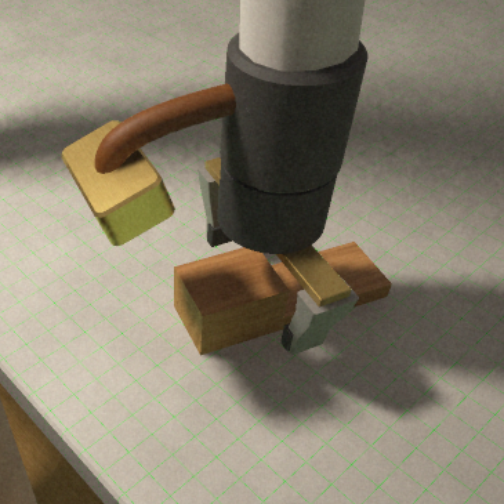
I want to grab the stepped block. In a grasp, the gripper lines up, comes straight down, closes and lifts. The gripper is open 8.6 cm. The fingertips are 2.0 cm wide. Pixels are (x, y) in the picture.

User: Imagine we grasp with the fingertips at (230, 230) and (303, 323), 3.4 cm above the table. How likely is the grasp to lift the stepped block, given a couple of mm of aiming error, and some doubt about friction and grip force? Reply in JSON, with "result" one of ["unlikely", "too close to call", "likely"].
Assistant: {"result": "too close to call"}
